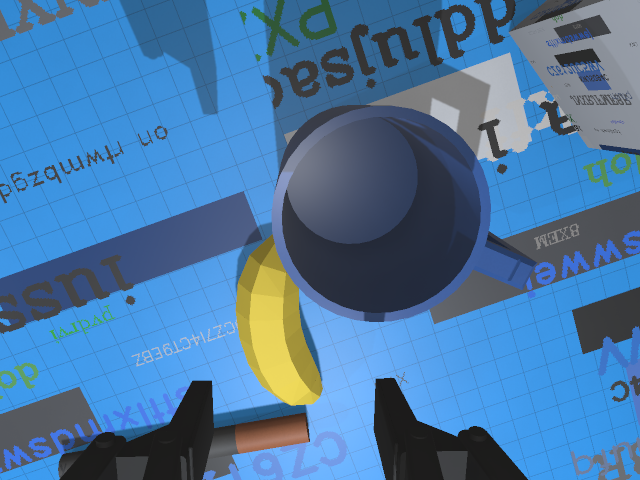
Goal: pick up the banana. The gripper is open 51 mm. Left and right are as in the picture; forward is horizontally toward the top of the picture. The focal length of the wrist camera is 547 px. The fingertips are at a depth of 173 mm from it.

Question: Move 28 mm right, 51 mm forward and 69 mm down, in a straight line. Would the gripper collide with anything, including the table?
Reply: Yes.

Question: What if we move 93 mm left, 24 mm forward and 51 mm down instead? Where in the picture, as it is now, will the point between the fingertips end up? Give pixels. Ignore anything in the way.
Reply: (53, 286)

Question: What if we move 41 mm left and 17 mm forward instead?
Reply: (158, 359)
